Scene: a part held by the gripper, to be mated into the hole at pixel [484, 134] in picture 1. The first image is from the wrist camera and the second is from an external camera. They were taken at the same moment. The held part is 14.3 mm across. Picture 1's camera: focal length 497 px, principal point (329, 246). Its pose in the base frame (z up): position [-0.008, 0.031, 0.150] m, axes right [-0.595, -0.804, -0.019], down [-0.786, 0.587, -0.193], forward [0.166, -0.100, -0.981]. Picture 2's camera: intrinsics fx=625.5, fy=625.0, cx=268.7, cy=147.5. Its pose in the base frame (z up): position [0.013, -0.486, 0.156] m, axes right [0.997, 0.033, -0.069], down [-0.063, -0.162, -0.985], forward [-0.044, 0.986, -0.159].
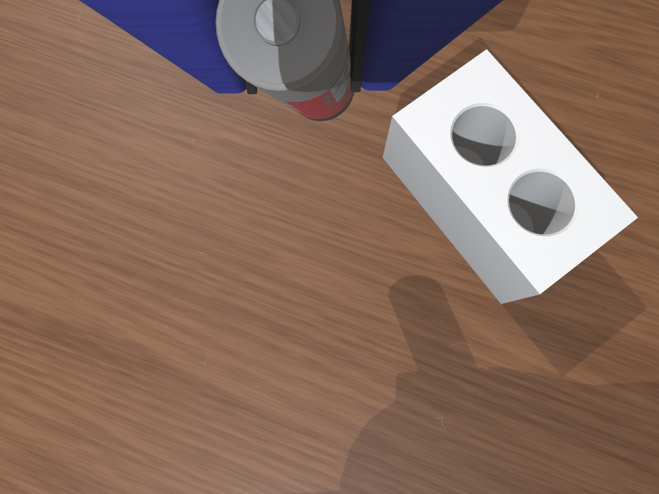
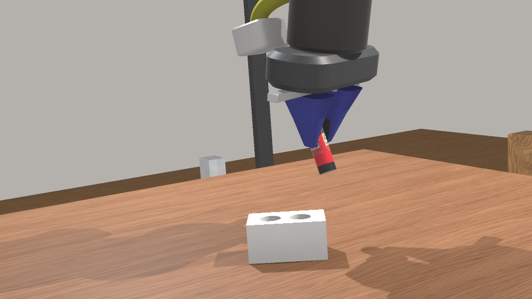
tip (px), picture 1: (320, 86)
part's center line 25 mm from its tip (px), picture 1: (306, 64)
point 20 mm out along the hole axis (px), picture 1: (510, 96)
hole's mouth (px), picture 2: (300, 216)
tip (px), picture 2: (328, 172)
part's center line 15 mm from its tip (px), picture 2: (322, 154)
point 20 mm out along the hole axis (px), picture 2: (298, 190)
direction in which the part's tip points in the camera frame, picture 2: [0.31, 0.94, -0.12]
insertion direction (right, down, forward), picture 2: [0.07, 0.98, 0.16]
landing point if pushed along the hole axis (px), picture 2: (330, 203)
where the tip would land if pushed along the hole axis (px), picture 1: (324, 136)
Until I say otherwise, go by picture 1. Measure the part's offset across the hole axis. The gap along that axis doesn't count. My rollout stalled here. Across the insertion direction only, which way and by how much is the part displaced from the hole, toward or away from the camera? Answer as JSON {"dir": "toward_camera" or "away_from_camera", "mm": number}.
{"dir": "toward_camera", "mm": 13}
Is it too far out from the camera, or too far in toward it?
Too far in toward the camera, 13 mm.
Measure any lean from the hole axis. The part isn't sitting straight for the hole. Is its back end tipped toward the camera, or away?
Toward
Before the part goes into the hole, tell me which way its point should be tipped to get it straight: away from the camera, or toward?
Toward
